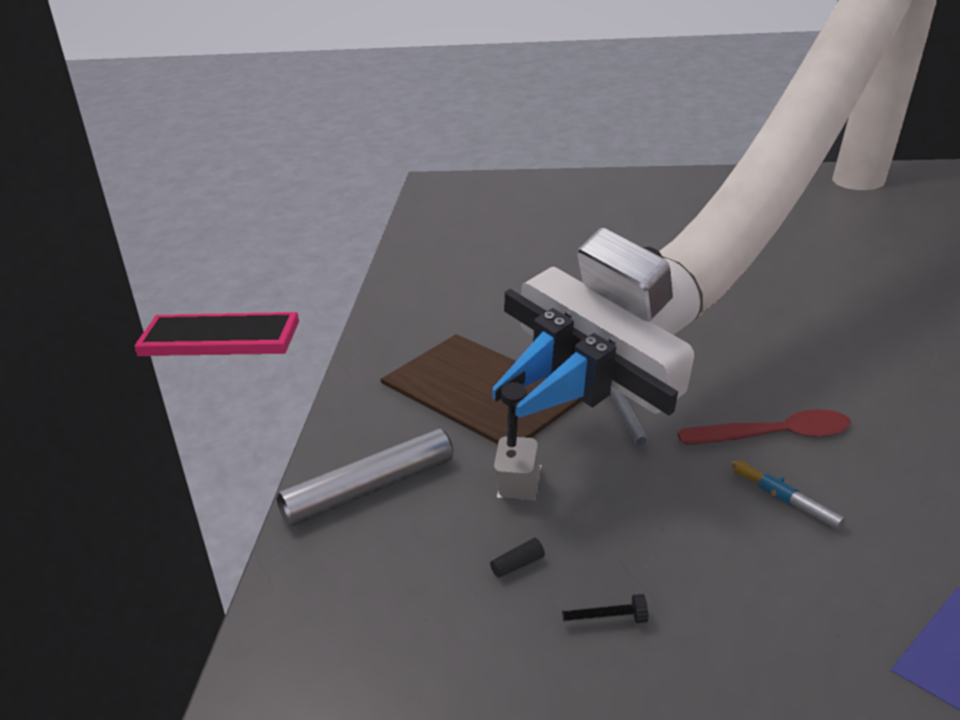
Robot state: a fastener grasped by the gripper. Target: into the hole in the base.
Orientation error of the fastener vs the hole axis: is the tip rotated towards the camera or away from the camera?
Towards

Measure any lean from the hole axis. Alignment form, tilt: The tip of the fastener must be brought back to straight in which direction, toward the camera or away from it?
The tip must be brought back 6° away from the camera.

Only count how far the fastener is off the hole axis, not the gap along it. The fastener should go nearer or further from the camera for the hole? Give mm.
Further, 1.4 mm.
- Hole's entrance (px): [511, 453]
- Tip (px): [511, 444]
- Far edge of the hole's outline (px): [510, 449]
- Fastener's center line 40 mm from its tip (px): [513, 394]
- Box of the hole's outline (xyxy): [505, 449, 516, 457]
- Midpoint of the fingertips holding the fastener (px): [505, 403]
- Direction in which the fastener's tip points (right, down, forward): [0.00, 0.76, 0.65]
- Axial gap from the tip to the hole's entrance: 10.8 mm
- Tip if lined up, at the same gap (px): [509, 442]
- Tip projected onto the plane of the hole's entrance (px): [513, 455]
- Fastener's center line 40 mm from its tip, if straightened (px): [505, 400]
